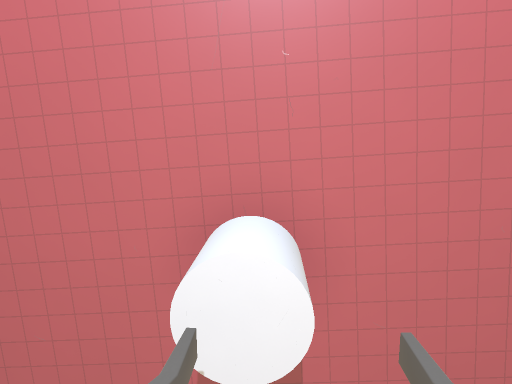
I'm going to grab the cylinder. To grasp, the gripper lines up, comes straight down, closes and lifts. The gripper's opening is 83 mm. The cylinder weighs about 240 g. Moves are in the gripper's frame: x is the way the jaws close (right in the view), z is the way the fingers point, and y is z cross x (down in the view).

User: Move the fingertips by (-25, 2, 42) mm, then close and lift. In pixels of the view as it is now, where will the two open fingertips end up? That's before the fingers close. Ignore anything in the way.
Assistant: (169, 300) and (323, 303)

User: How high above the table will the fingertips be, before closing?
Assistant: 49 mm

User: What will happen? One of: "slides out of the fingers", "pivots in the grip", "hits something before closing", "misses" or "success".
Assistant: success
